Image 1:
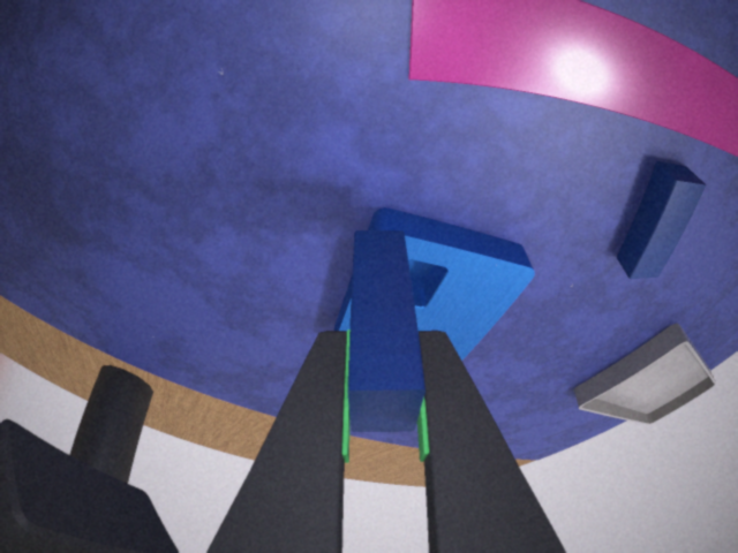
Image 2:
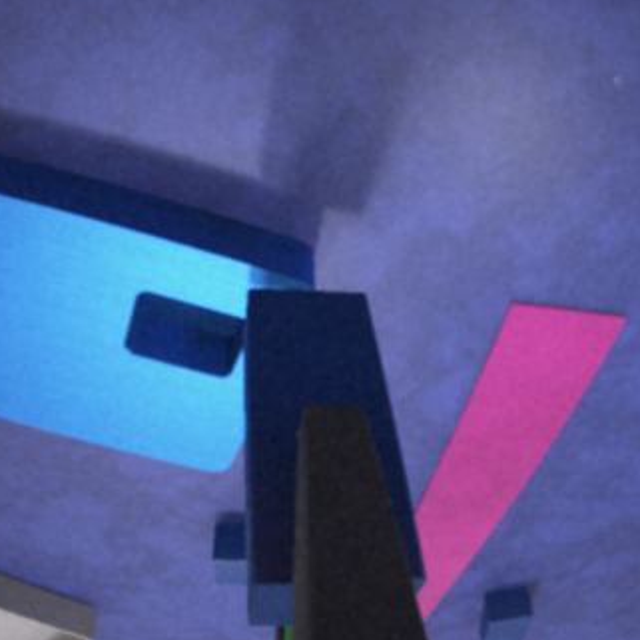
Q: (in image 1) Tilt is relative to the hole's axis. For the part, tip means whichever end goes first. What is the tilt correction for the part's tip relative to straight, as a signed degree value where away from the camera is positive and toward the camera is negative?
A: -4°
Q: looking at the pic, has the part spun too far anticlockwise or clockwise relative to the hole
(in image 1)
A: anticlockwise
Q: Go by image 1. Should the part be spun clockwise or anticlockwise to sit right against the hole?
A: clockwise
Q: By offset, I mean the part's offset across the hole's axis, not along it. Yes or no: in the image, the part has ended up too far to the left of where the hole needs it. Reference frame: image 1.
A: Yes
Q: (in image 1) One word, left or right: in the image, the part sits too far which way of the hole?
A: left
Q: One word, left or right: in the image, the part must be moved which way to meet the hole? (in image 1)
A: right
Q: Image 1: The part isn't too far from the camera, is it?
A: No, it isn't.
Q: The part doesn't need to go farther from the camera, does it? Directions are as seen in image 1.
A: Yes, it does.
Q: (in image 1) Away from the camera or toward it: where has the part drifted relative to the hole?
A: Toward it
